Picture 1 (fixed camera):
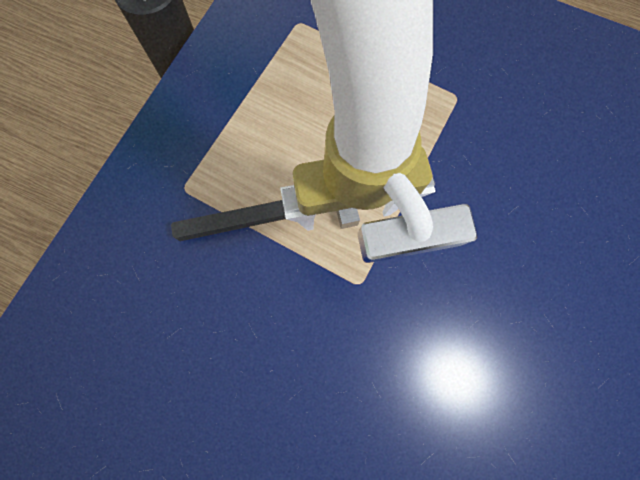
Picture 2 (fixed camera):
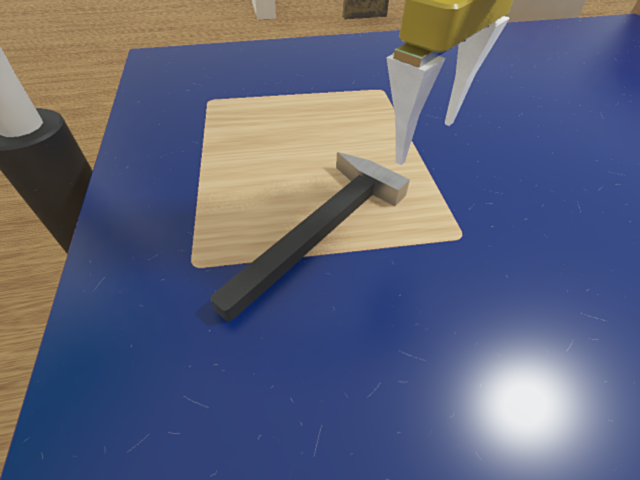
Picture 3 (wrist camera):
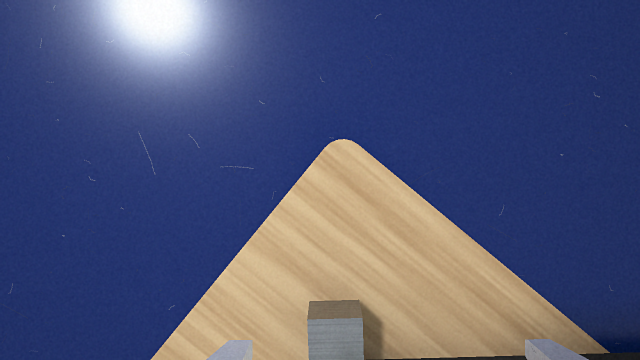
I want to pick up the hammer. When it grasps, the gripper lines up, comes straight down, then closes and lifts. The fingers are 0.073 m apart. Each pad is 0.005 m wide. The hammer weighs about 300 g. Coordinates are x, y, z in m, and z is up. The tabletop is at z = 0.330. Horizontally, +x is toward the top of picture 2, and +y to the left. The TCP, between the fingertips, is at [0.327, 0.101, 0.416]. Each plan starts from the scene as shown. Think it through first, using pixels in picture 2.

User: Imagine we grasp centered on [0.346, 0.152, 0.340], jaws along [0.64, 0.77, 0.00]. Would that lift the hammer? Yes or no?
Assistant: Open fingertips: [328, 180] and [385, 211]
Their height above the table: 0.010 m
Way in: clear.
The fingers overlap it by 0.006 m from their tips.
Width at the pads: 0.019 m
Once gripped, the pads press on it head-on.
Weight: about 300 g
Center of mass: [366, 185], 0.018 m horizontally from the middle of where it's gripped
The pads can hold that.
Answer: Yes

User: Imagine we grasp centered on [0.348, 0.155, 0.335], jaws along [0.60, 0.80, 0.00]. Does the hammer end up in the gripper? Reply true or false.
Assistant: Open fingertips: [324, 183] and [382, 212]
Their height above the table: 0.005 m
Way in: clear.
The fingers overlap it by 0.012 m from their tips.
Width at the pads: 0.019 m
Once gripped, the pads press on it head-on.
Weight: about 300 g
Center of mass: [366, 185], 0.018 m horizontally from the middle of where it's gripped
The pads can hold that.
Answer: true

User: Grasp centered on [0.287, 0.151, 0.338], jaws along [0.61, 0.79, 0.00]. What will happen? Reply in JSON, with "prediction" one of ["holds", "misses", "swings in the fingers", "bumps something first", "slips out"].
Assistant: Open fingertips: [329, 221] and [395, 258]
Their height above the table: 0.008 m
Way in: a finger hits the hammer at [328, 216].
Answer: {"prediction": "bumps something first"}
